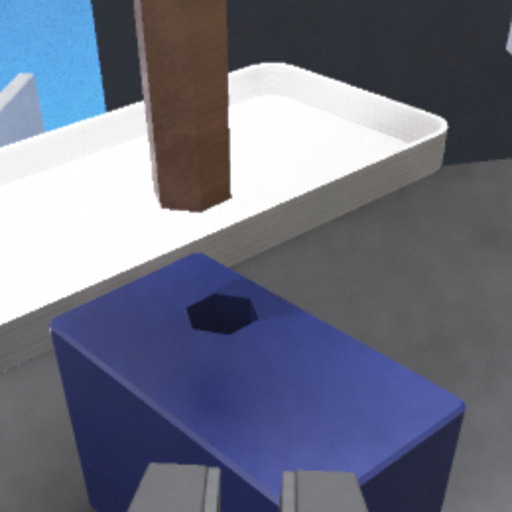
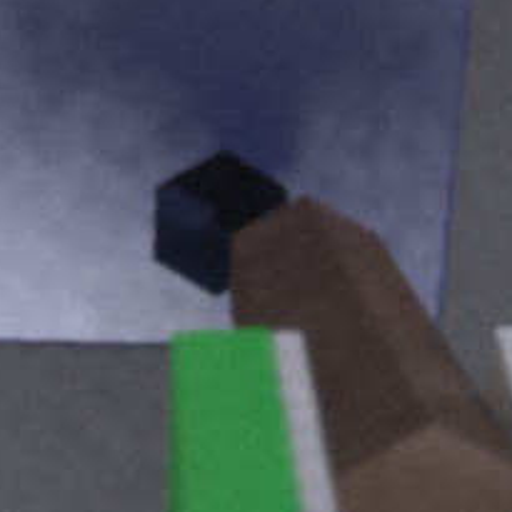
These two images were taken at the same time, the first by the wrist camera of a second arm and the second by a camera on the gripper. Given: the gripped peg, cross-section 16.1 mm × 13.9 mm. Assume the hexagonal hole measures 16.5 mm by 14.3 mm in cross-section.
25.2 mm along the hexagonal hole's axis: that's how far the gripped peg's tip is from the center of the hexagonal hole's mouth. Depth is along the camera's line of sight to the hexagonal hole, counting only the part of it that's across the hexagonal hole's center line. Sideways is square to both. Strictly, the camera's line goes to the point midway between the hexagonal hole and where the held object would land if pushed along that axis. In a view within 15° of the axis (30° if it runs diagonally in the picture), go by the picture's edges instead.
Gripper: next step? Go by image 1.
Twist the gripped peg 2.8 deg clockwise, as seen from its back end. Move the gripped peg 4.7 mm right and 3.3 mm towards the camera. Then guide it straight in.
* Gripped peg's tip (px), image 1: (192, 194)
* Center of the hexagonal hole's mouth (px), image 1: (221, 313)
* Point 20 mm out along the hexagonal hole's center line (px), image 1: (218, 226)
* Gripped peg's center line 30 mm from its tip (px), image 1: (180, 22)
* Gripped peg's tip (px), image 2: (303, 274)
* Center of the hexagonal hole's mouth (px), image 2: (220, 224)
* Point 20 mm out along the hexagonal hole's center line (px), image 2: (239, 275)
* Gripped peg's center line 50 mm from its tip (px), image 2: (391, 459)
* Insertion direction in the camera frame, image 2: [-0.02, -0.33, 0.94]
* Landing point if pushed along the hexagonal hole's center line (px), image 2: (272, 210)
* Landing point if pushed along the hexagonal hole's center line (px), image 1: (199, 306)
